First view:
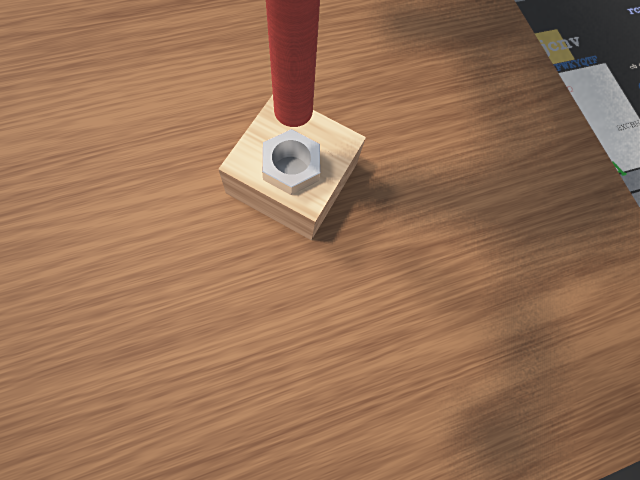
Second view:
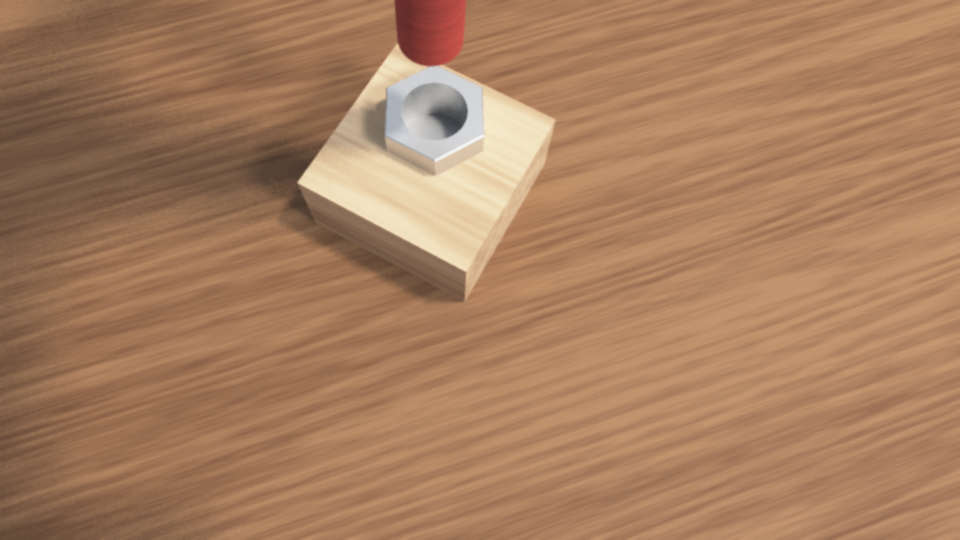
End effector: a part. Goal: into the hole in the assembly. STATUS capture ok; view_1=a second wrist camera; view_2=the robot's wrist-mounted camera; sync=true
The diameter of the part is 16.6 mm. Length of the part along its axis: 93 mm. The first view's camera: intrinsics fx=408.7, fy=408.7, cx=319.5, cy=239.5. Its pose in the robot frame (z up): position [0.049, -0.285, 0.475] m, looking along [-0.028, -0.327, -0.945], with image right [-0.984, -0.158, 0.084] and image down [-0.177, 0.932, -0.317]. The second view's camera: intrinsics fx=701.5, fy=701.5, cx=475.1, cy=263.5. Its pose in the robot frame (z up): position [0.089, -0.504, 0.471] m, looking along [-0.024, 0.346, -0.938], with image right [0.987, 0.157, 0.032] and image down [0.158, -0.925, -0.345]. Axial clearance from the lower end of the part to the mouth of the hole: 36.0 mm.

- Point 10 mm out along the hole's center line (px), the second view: (433, 91)

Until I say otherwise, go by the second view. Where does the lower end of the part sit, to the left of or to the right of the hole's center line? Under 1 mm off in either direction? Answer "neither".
neither
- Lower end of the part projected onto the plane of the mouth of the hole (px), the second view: (433, 116)

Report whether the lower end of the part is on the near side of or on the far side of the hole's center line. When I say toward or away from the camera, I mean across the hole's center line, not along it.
Near side

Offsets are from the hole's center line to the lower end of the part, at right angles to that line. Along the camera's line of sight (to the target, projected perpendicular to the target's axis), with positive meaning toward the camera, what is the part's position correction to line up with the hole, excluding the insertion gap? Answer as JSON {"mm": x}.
{"mm": -2}
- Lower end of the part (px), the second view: (430, 38)
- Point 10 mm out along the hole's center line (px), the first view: (291, 146)

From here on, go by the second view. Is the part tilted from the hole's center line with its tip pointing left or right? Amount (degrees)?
1 deg left
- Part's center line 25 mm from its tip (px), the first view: (293, 68)
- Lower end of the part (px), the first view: (293, 110)
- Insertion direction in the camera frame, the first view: [-0.08, 0.32, 0.94]
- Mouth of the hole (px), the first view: (291, 157)
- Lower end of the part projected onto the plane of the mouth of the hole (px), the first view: (291, 153)
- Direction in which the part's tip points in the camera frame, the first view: [-0.06, 0.33, 0.94]
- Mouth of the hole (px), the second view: (434, 110)
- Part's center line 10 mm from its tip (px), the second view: (430, 11)

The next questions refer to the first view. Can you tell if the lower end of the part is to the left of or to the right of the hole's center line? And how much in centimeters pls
0.0 cm
